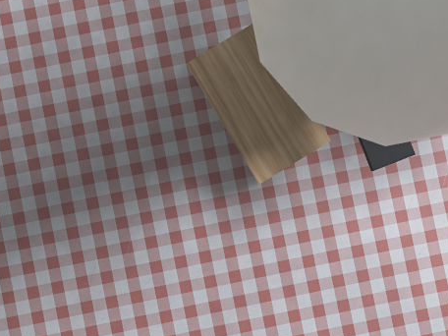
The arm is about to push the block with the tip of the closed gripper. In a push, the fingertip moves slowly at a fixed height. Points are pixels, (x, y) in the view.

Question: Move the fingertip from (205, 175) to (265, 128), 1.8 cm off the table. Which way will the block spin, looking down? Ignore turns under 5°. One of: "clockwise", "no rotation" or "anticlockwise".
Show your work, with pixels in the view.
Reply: In the view, it goes mostly right.
The center of mass is at (259, 104).
The push's line passes below the center of mass.
Pushing right, below the center of mass, turns it counterclockwise.
Answer: anticlockwise
